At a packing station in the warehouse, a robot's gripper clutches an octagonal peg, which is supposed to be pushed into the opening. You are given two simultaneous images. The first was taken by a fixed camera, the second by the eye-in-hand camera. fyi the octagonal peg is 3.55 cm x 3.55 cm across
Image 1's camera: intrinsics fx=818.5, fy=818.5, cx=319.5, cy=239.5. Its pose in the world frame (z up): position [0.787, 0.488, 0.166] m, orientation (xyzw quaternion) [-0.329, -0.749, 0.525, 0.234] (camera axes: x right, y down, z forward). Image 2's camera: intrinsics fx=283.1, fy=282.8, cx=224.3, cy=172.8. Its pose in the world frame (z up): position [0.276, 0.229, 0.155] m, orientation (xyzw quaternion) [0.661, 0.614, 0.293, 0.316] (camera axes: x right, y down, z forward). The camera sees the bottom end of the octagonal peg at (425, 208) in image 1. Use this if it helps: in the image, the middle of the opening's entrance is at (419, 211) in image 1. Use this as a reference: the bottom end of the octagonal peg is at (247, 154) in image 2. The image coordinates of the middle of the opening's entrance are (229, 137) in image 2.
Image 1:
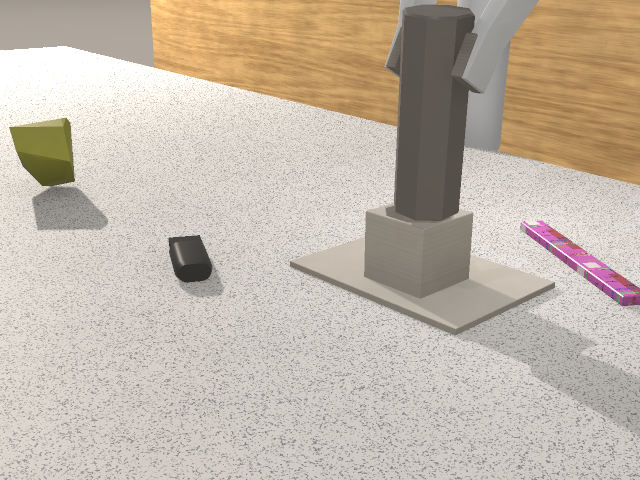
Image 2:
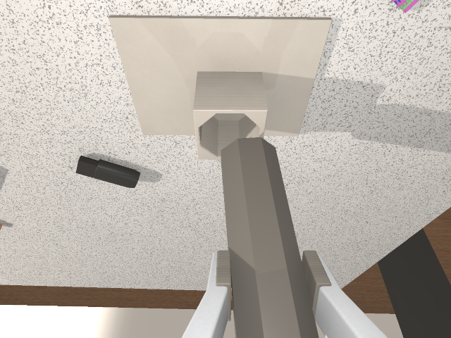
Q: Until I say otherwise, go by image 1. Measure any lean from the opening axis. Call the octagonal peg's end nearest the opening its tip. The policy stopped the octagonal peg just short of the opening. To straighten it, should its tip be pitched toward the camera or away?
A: Its tip should be pitched toward the camera.
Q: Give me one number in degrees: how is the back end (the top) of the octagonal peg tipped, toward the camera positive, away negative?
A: +5.9°
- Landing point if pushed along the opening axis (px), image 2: (246, 147)
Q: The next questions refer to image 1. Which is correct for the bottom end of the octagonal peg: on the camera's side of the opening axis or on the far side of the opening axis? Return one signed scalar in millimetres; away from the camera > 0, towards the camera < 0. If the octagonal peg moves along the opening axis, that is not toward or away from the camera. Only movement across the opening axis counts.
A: -15
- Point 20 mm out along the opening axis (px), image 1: (421, 178)
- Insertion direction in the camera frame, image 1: [-0.01, 0.94, 0.34]
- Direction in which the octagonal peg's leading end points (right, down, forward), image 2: [-0.07, -0.82, 0.57]
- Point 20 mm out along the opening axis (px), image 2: (230, 160)
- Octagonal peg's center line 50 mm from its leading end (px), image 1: (431, 124)
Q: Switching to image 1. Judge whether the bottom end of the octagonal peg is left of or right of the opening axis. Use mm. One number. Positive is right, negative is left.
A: 3
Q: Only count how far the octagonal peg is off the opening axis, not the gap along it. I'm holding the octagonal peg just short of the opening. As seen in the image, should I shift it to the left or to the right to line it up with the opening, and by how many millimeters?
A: To the left, 3 mm
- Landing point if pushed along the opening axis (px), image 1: (425, 219)
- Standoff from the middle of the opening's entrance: 7 mm
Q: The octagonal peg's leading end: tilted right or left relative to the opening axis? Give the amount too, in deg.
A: Left, 0.7°
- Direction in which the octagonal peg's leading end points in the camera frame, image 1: [0.00, 0.90, 0.43]
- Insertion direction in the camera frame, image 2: [0.00, -0.78, 0.63]
